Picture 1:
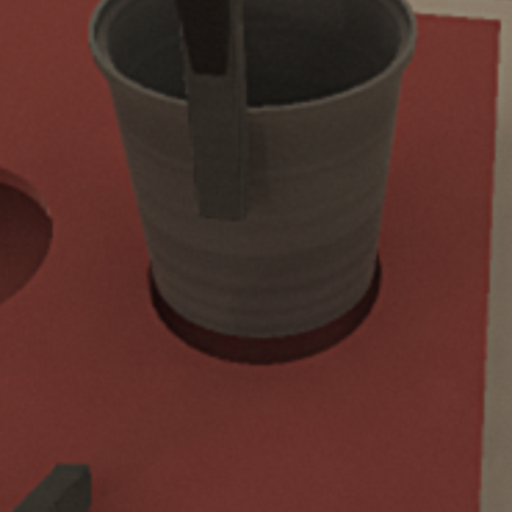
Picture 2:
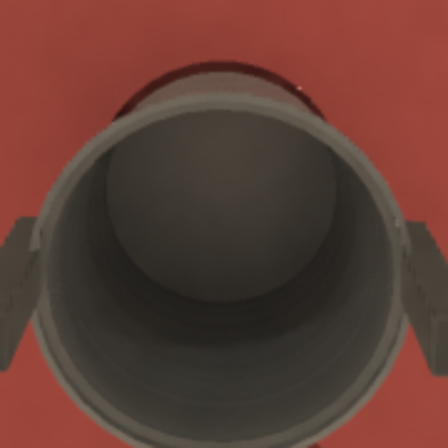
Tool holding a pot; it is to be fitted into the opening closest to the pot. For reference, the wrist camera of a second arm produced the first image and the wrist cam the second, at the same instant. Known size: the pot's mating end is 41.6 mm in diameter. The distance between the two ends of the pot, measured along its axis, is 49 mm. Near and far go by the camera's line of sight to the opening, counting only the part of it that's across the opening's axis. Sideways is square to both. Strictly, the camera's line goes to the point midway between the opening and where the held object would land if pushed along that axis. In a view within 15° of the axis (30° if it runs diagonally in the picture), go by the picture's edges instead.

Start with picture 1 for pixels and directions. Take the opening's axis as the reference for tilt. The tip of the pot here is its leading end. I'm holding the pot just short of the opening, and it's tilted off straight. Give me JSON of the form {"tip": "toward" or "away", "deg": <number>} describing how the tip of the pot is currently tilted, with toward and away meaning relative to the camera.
{"tip": "toward", "deg": 8}

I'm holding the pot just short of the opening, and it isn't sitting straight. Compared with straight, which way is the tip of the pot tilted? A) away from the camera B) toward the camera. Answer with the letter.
B

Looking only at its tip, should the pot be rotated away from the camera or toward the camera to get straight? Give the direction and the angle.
Away from the camera, 8°
